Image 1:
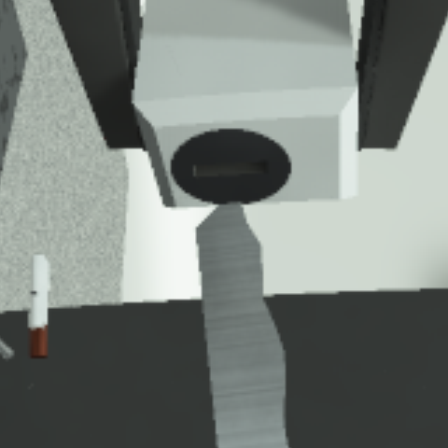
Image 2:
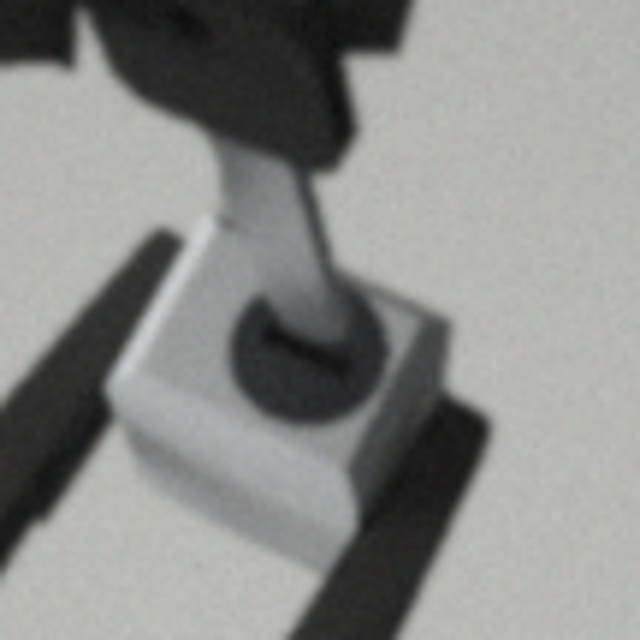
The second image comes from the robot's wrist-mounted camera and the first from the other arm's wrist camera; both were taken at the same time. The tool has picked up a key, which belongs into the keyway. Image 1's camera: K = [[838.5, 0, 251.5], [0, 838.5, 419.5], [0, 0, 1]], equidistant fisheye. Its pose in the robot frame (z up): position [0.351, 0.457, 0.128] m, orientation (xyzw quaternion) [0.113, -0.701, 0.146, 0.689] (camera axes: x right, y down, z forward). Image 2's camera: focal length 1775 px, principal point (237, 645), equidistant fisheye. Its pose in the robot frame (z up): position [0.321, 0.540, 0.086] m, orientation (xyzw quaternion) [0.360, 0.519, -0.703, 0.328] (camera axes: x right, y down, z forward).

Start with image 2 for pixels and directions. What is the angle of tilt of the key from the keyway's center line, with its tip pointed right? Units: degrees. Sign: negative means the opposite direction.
5.6
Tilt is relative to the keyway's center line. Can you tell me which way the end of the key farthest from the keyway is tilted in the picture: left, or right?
Left
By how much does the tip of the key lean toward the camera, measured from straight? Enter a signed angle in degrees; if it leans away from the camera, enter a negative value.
3.4°
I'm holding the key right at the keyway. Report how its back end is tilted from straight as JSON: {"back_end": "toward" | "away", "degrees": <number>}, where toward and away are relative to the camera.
{"back_end": "away", "degrees": 3.4}
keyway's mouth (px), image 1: (230, 169)
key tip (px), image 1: (230, 208)
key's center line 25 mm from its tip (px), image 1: (255, 400)
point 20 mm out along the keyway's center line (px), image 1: (228, 309)
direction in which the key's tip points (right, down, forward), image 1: [-0.11, -0.91, 0.40]
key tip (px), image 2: (305, 324)
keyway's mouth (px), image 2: (308, 350)
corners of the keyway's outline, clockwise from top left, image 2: (270, 319), (358, 360), (347, 381), (258, 340)
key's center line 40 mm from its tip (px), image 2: (225, 77)
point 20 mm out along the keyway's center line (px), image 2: (300, 260)
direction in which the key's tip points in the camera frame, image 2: [0.17, 0.25, 0.95]
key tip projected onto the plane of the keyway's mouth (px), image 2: (307, 350)
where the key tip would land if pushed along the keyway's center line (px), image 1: (231, 168)
